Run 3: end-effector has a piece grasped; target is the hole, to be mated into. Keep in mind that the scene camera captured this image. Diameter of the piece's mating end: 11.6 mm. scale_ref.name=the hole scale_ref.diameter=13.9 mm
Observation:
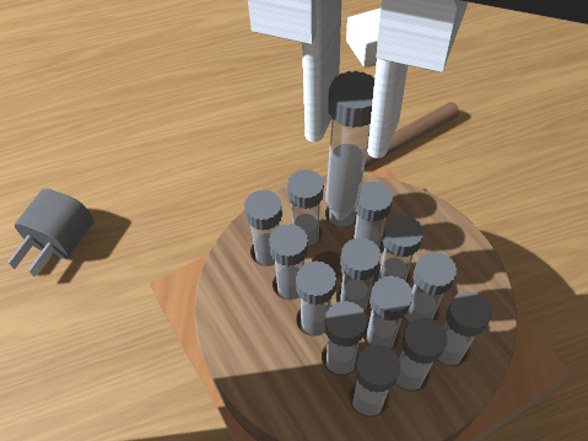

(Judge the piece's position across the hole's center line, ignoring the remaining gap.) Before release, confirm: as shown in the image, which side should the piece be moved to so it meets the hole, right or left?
Left
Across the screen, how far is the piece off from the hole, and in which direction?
3 mm to the right
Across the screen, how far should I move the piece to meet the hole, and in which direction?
3 mm to the left
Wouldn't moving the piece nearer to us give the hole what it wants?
No
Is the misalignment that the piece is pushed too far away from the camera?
No
